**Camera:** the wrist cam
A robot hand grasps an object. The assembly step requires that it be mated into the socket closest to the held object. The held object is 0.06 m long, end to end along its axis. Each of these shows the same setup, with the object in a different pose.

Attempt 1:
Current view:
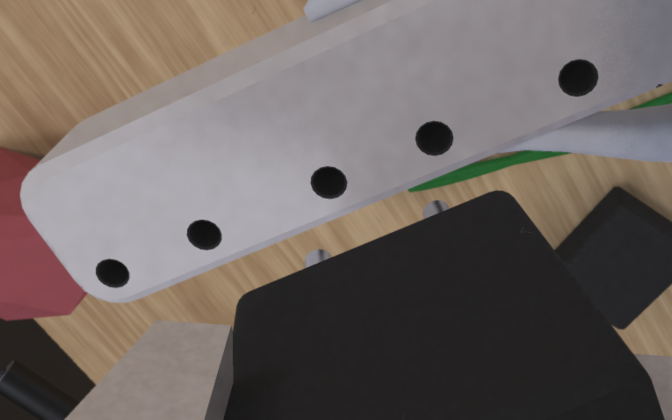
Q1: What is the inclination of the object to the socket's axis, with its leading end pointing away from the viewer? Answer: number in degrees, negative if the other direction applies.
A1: +9

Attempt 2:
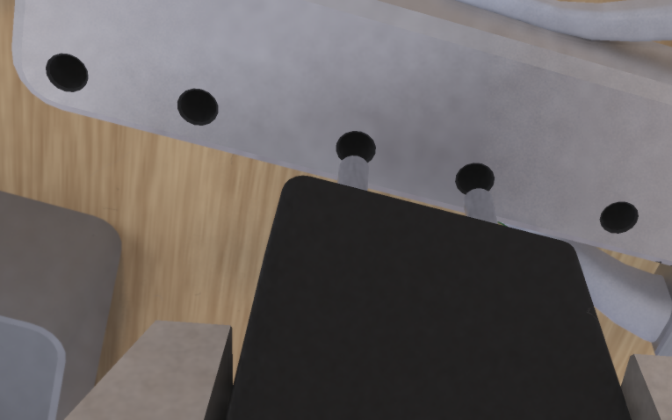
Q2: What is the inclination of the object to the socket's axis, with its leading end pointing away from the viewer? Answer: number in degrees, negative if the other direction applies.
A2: 0

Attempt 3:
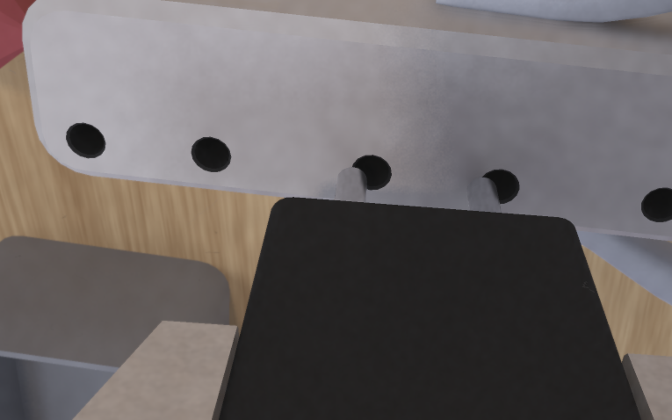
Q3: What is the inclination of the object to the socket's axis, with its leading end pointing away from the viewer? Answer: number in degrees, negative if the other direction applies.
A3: 0

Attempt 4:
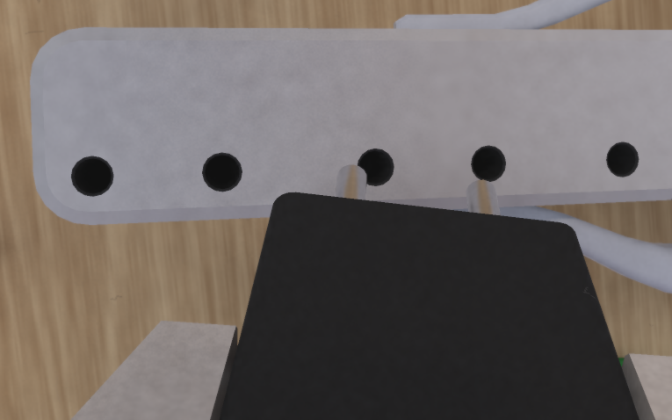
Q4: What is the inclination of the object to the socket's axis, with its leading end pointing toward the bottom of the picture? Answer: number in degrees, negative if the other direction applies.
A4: -28
